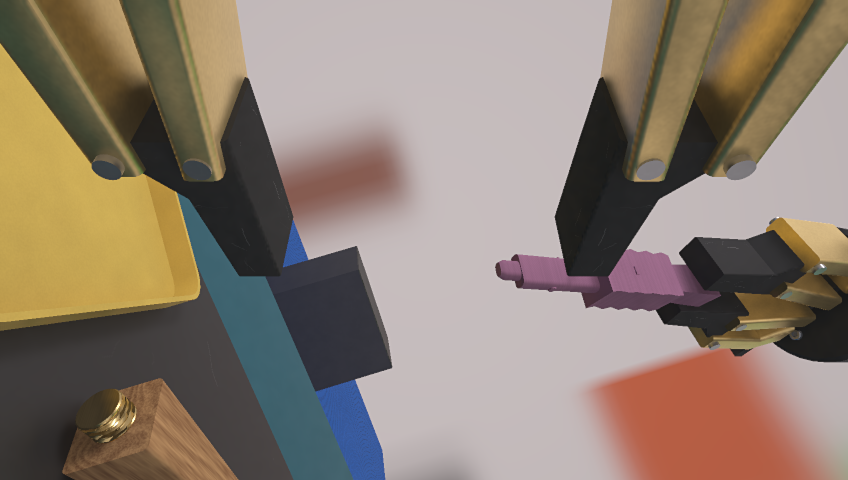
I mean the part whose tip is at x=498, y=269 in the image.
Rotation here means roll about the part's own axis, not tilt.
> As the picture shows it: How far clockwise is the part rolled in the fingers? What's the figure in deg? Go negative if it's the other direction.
12
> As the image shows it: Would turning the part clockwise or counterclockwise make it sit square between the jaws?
Counterclockwise
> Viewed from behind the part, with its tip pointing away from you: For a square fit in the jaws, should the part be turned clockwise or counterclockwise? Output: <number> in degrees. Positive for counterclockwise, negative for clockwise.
-12
